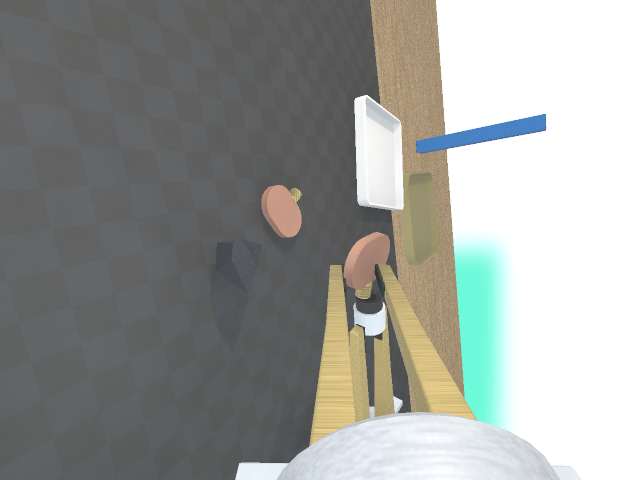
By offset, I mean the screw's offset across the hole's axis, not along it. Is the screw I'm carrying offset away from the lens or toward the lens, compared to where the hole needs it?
It's offset toward the lens.

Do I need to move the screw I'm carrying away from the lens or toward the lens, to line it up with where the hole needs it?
I need to move it away from the lens.

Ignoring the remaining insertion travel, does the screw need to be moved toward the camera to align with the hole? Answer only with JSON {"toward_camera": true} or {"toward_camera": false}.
{"toward_camera": false}

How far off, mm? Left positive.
3.9 mm

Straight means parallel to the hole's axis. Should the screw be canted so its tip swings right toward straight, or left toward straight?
Right
